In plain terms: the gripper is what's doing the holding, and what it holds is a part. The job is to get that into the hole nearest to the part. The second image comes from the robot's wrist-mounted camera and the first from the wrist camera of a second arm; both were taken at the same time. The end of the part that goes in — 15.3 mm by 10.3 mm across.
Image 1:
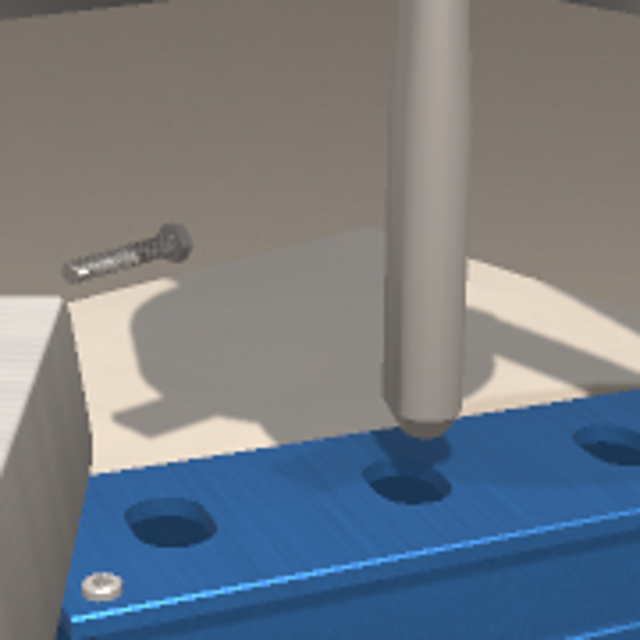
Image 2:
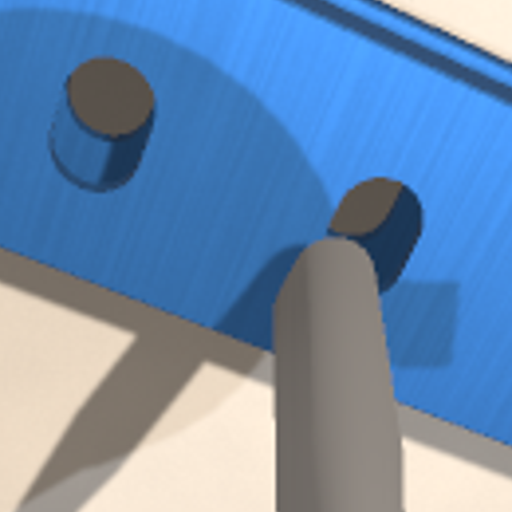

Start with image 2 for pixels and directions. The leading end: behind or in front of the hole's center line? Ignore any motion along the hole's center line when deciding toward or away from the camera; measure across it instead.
Behind
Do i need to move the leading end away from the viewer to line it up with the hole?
No
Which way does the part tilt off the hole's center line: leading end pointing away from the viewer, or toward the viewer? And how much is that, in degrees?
0°
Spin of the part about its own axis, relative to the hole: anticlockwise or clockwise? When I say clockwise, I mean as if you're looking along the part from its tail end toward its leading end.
Clockwise
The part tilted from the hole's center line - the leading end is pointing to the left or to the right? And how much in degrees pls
0°
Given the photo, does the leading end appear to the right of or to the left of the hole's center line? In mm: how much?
Left, 6.7 mm
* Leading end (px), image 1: [421, 426]
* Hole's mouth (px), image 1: [406, 480]
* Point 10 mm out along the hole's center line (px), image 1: [408, 419]
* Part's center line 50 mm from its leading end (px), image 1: [430, 105]
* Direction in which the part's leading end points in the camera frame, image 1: [-0.04, 0.94, 0.34]
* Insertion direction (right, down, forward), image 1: [-0.04, 0.94, 0.34]
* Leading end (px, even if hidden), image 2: [322, 281]
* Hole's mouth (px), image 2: [370, 240]
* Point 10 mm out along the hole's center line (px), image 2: [375, 271]
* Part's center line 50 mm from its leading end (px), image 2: [339, 489]
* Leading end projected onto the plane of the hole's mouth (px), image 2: [321, 263]
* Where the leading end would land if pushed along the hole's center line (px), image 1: [420, 462]
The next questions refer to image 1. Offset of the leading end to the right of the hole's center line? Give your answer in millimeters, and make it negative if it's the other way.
2.0
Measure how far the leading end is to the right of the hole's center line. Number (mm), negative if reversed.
2.0
